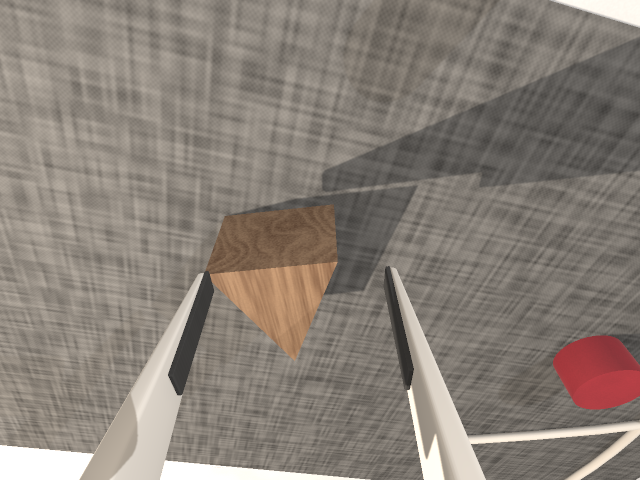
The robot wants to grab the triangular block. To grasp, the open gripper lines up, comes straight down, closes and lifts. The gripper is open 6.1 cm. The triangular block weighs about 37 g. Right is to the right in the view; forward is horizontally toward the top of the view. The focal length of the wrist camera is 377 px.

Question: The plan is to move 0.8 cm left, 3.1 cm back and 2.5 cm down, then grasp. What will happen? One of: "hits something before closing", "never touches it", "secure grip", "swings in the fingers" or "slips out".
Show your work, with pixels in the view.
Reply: Open fingertips: (218, 292) and (352, 288)
Their height above the table: 2.5 cm
Way in: clear.
The fingers overlap it by 1.6 cm from their tips.
Width at the pads: 3.1 cm
Once gripped, the pads press on it about 25° from head-on.
Weight: about 37 g
Center of mass: (283, 270), 0.8 cm horizontally from the middle of where it's gripped
The pads can hold that.
Answer: secure grip
